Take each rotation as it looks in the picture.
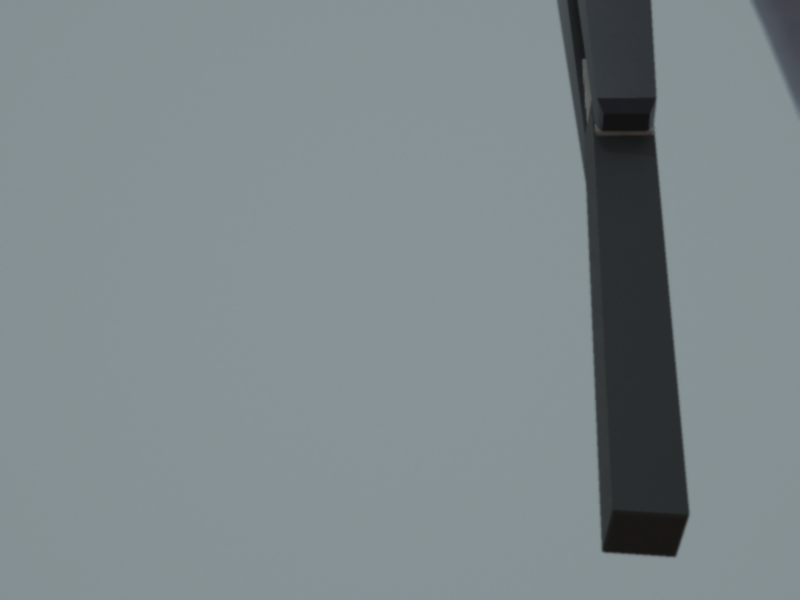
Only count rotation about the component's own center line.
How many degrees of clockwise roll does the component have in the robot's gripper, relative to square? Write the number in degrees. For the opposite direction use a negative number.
5
